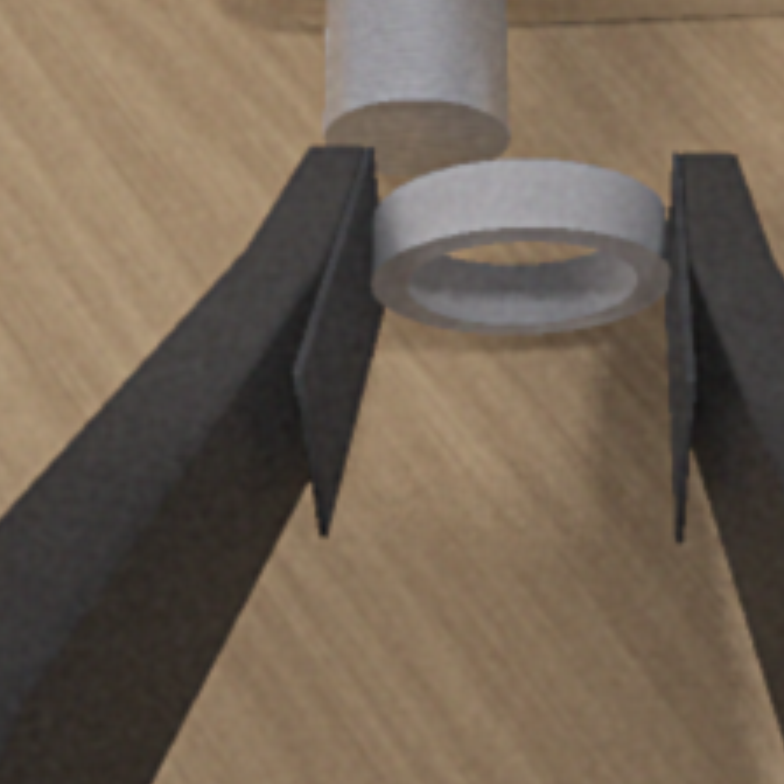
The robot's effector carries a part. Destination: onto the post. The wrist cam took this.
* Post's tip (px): (418, 140)
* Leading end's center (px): (521, 222)
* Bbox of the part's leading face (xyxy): [372, 157, 666, 275]
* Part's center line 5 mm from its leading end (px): (522, 269)
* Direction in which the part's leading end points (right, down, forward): [-0.06, -0.92, 0.38]
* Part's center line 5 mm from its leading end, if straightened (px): (523, 270)
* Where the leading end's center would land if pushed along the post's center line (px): (518, 136)

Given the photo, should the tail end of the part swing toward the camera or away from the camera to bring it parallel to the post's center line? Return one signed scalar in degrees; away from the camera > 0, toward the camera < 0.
2

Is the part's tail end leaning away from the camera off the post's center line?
No
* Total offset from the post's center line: 10.1 mm
